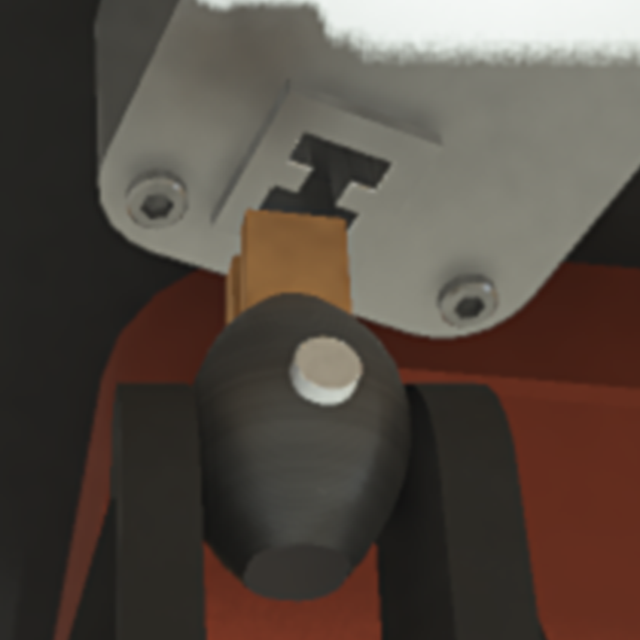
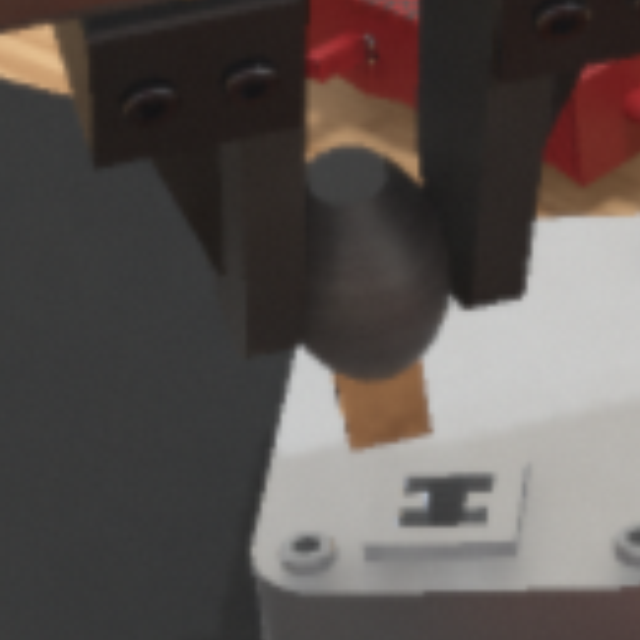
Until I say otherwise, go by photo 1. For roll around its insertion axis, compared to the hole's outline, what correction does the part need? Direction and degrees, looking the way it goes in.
Clockwise 16°

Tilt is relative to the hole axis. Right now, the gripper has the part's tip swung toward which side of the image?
Right

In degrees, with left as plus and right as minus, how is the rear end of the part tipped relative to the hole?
+6°

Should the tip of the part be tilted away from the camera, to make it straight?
Yes

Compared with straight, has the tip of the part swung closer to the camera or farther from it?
closer

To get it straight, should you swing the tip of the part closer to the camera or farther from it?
farther

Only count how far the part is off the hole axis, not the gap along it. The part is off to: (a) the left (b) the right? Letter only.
a

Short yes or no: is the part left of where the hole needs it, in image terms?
Yes

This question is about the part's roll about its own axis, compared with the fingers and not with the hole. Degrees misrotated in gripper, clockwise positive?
+5°

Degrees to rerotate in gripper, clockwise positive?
-5°

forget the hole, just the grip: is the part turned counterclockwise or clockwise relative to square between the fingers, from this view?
clockwise

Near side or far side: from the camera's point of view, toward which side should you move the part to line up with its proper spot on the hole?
Far side

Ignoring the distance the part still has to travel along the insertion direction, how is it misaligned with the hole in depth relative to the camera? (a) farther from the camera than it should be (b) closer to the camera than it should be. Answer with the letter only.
b
